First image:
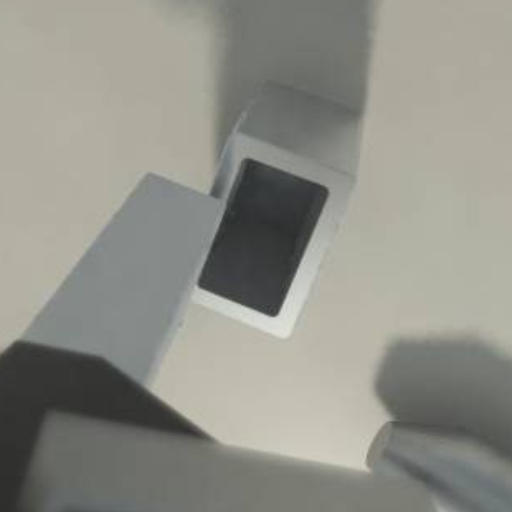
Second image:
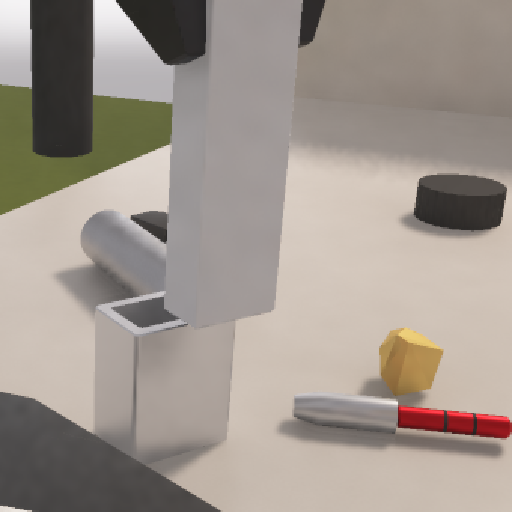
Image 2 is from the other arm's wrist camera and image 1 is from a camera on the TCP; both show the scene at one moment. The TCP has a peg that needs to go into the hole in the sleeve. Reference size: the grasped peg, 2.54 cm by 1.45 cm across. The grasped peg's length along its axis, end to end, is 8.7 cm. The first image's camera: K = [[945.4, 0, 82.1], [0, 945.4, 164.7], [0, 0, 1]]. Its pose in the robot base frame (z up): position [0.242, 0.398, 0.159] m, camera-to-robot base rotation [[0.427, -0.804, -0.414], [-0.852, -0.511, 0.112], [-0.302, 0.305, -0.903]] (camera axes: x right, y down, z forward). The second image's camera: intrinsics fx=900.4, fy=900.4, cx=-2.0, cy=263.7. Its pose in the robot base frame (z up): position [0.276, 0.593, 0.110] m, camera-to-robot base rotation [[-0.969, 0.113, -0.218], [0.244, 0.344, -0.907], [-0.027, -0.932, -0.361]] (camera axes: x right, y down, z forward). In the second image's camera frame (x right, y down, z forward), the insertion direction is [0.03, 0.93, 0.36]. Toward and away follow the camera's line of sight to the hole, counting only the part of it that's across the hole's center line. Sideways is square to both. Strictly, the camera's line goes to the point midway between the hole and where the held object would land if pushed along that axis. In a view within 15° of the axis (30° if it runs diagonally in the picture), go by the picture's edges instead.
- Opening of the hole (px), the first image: (260, 239)
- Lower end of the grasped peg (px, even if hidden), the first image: (164, 248)
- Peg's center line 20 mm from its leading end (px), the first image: (136, 297)
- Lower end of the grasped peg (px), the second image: (218, 312)
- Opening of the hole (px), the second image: (165, 308)
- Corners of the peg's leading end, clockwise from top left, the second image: (167, 312), (239, 295), (270, 312), (195, 330)
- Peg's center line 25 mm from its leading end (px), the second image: (224, 222)
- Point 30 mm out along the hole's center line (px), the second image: (169, 204)
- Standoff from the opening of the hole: 3 mm
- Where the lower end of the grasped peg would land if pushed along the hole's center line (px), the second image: (217, 323)
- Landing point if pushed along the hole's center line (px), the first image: (169, 240)
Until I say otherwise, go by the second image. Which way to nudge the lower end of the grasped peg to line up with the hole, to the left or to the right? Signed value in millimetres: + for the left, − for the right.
14
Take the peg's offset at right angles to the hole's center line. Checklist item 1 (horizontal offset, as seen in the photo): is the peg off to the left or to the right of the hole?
Right
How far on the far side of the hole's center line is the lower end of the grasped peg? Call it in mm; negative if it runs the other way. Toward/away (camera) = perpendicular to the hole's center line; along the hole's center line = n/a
-8
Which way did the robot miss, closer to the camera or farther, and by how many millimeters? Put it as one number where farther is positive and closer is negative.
-8 mm
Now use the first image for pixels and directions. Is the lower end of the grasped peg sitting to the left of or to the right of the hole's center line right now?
Left
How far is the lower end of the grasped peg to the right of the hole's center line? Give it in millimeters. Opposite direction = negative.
-14
